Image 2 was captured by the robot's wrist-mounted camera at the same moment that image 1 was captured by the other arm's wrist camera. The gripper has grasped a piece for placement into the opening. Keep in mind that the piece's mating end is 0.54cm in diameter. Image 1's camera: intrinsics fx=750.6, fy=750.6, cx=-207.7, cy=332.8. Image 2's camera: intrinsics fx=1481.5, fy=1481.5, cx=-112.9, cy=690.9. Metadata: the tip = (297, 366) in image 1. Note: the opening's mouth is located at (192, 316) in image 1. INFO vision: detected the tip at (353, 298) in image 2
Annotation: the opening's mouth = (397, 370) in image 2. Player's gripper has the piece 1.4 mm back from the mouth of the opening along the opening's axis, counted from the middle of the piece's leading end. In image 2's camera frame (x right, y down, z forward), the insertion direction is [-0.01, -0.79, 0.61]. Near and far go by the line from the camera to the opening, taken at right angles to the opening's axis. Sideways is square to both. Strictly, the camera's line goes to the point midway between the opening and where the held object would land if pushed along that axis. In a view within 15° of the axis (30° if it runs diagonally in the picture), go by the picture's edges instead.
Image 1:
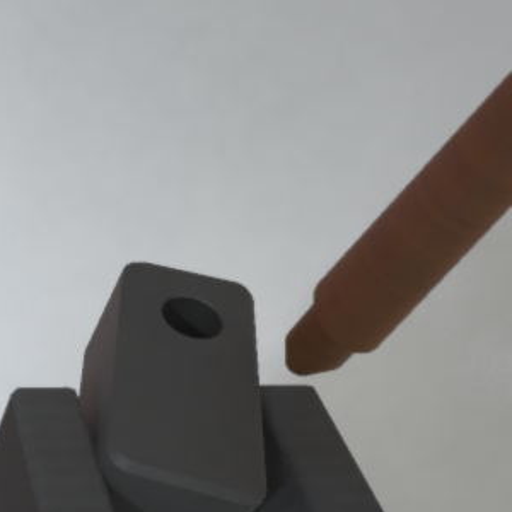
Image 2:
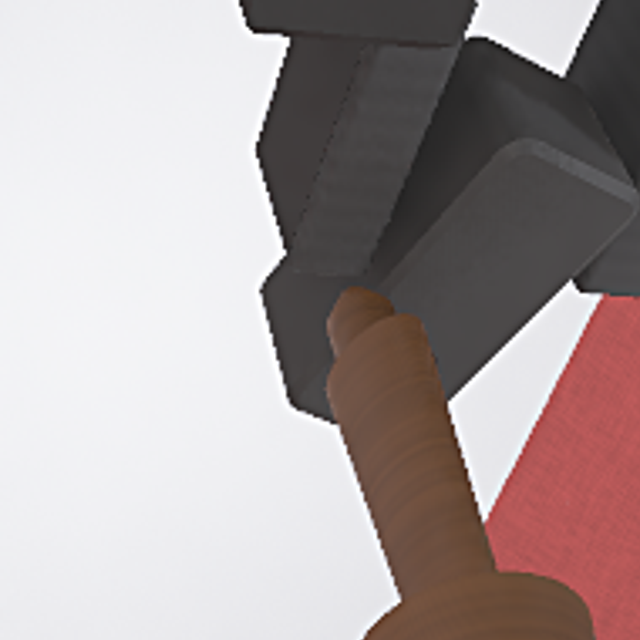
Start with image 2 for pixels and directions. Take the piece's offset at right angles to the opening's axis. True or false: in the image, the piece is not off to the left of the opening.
False
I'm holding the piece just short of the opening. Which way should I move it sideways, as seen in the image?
Right.
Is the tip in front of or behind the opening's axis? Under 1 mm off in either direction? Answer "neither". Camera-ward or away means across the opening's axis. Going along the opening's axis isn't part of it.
in front
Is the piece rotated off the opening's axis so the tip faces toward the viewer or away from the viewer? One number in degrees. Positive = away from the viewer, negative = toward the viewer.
2.3
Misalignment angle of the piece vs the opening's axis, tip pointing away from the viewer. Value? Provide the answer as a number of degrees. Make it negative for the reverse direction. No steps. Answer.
2.3
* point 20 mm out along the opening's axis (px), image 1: (283, 167)
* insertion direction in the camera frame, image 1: [0.00, 0.65, 0.76]
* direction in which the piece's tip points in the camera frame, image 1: [-0.02, 0.62, 0.78]
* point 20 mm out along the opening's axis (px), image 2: (452, 534)
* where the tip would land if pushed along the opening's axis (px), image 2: (349, 287)
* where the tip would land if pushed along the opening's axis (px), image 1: (290, 375)
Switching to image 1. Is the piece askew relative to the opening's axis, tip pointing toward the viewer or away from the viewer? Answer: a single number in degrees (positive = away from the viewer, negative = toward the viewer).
0.8
